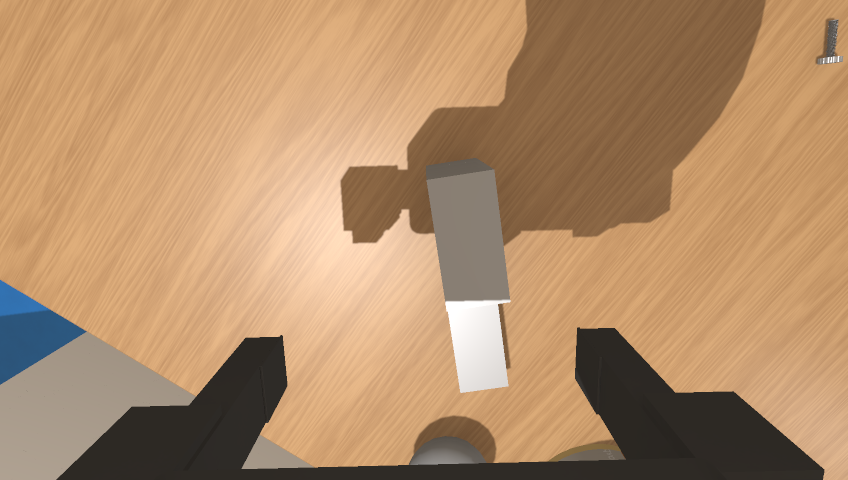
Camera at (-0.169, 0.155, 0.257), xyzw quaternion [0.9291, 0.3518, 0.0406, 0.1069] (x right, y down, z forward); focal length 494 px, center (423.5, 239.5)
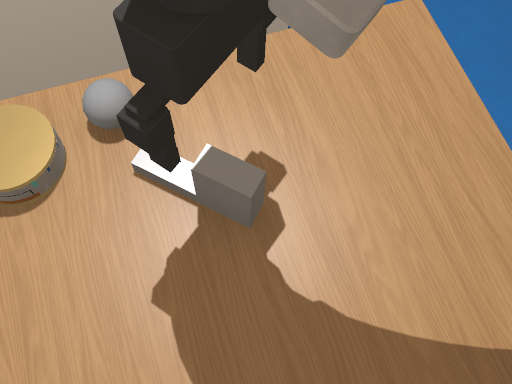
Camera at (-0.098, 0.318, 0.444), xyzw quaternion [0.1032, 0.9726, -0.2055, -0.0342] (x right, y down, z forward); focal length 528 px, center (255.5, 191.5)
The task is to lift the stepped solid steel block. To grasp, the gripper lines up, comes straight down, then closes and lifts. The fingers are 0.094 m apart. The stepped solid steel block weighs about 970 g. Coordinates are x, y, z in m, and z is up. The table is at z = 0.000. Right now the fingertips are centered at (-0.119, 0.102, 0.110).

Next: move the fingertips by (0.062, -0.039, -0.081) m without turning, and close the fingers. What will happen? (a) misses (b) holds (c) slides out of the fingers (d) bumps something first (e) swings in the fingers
a

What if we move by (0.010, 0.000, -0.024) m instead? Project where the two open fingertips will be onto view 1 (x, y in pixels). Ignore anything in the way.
(323, 346) and (574, 339)

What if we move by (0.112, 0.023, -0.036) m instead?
(553, 444) and (777, 439)
